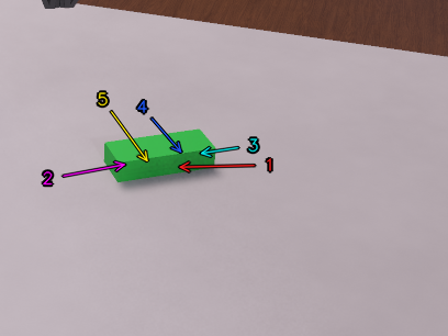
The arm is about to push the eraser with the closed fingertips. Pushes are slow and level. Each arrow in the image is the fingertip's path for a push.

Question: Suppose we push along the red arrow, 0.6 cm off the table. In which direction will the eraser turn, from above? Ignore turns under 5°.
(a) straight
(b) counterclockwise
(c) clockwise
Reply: a
